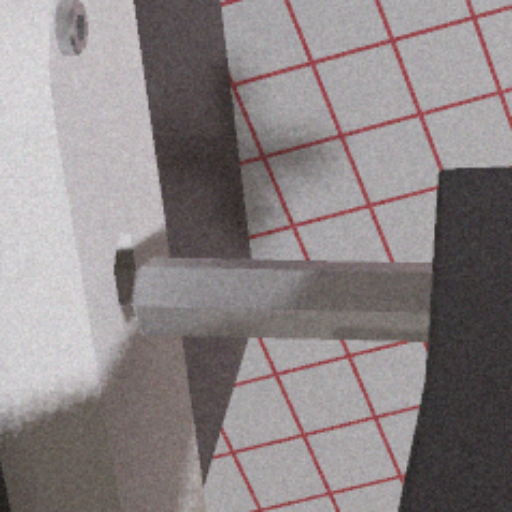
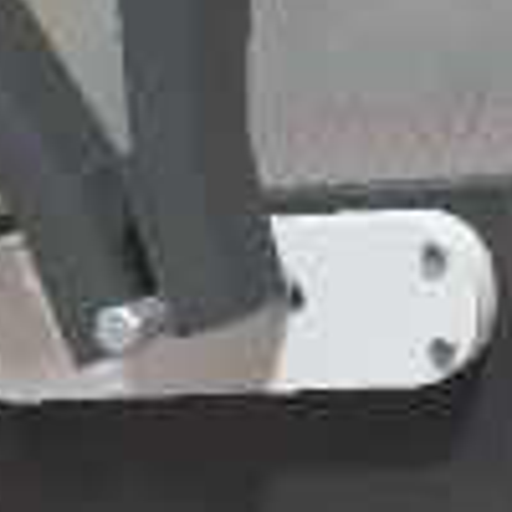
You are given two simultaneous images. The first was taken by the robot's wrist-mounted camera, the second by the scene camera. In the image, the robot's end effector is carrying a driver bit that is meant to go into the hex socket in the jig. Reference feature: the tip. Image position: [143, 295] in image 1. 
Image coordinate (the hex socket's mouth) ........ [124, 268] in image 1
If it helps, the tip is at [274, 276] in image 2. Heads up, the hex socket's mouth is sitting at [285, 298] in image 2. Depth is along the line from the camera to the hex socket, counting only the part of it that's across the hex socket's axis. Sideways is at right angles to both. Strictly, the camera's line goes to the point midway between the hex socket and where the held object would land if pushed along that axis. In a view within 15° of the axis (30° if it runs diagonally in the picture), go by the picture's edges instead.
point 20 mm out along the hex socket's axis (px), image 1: [358, 265]
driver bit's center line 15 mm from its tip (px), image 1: [321, 299]
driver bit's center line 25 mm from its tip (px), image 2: [207, 300]
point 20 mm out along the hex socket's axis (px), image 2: [234, 326]
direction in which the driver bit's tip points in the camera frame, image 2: [0.26, -0.04, 0.97]
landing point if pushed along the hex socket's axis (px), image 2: [280, 273]
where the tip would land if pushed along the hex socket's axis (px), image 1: [114, 296]
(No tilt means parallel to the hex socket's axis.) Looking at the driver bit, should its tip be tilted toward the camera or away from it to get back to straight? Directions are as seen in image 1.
toward
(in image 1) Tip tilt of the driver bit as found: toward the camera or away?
As found, the tip is tilted 3° away from the camera.
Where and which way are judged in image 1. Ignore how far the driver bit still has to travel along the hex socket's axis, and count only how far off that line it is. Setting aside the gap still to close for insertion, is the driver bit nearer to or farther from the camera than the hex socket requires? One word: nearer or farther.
nearer
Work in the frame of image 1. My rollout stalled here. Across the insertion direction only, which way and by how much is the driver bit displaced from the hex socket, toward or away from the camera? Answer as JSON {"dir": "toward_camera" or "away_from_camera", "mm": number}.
{"dir": "toward_camera", "mm": 3.1}
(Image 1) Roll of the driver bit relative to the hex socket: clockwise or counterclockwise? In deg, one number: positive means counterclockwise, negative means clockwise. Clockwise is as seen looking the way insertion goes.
12
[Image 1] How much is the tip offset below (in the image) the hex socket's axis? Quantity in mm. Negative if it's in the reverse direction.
2.3
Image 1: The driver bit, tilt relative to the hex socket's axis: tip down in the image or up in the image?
up
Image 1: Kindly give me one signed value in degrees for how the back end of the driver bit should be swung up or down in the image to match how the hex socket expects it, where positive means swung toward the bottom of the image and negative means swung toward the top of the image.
-2°
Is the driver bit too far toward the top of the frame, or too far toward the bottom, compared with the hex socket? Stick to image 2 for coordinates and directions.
Too far toward the top
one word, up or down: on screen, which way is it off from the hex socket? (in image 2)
up
